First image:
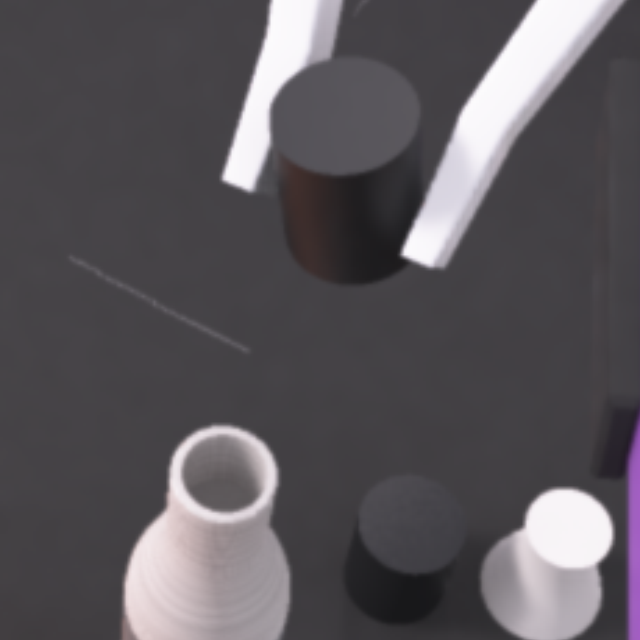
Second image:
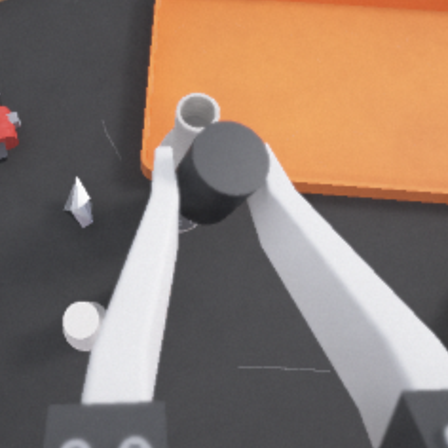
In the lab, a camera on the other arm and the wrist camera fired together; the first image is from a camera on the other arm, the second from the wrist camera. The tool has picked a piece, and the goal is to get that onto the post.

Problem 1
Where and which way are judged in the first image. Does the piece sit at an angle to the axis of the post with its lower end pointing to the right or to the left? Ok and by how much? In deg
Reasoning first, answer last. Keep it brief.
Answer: Lower end at (355, 228)
20 mm back along its center line: (346, 138)
If it were straight, that would be at (373, 146)
The difference has a component of 28.3 px to the left
At about 7.65 px/mm, that's 28.3 / 7.65 = 3.7 mm
Its top leans asin(3.7 / 20) = 11° that way, so its lower end points to the right
Answer: 11 deg right
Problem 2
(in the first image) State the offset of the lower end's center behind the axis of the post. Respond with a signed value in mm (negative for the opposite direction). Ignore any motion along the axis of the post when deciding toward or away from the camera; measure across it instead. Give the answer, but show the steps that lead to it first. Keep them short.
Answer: The first image: lower end at (355, 228), post at (224, 473)
The second image: lower end at (202, 191), post at (197, 111)
Let g be the gap along the axis, d the offset away from the first image's camera, and s the offset to the right in the first image
s ≈ 11.7 mm
In the first image it looks 36.2 mm out along the axis: 0.44 g + 0.9 d - 0.04 s = 36.2
In the second image it looks -21.9 mm out along the axis: 0.47 g - 0.77 d - 0.43 s = -21.9
Solving: g = 17.1 mm, d = 32.4 mm
Answer: 32.4
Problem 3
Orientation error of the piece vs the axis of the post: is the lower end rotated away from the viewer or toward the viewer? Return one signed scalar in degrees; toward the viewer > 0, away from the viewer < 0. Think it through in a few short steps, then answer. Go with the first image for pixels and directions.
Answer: If it were straight, the piece would be seen about 33° from end-on
It's seen about 36° from end-on
Its top leans 36 - 33 = 3° away from the viewer, so its lower end points toward the viewer
Answer: 3
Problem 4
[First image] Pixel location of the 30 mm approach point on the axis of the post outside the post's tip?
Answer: (239, 370)
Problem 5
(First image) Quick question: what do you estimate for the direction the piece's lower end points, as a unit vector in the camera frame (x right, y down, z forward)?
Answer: [0.14, 0.57, 0.81]
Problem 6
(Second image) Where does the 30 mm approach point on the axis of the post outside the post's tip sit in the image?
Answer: (207, 63)
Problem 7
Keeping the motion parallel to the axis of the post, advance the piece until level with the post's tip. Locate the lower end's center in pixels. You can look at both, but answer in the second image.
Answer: (196, 209)
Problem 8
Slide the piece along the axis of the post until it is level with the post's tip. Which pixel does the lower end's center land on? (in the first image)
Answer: (341, 292)
